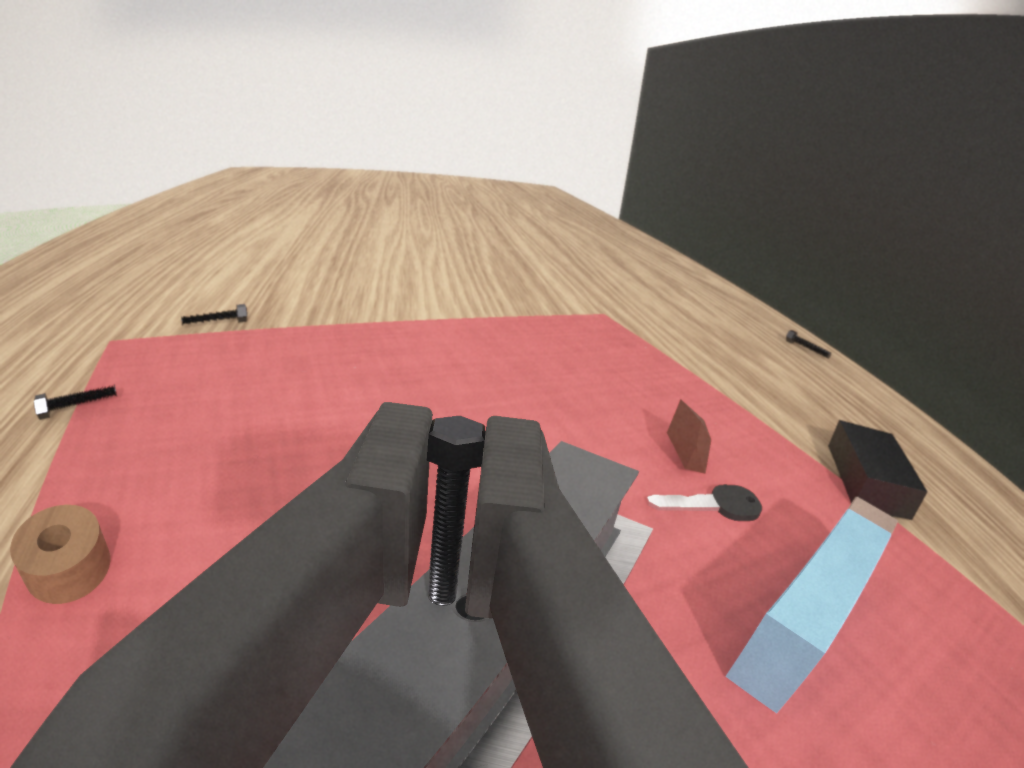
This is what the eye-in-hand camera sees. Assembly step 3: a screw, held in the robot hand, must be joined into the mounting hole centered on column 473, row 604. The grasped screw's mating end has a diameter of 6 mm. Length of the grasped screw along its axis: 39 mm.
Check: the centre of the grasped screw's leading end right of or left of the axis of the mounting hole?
left
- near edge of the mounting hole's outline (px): (472, 617)
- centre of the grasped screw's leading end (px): (441, 596)

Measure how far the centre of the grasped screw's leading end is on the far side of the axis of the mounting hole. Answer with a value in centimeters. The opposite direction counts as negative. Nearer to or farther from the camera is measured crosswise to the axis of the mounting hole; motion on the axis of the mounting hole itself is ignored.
0.00
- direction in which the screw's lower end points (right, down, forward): [-0.14, 0.93, 0.35]
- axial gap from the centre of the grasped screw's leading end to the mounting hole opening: 0.12 cm
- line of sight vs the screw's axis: 46°
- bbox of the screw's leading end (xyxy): [427, 587, 455, 606]
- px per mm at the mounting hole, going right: 4.9
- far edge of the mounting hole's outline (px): (474, 590)

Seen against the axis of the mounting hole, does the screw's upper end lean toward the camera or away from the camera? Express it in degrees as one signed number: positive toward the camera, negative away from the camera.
-5

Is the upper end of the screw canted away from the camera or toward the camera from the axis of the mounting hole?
away
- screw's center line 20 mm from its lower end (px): (448, 519)
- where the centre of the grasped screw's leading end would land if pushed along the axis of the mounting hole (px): (441, 600)
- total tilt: 5°
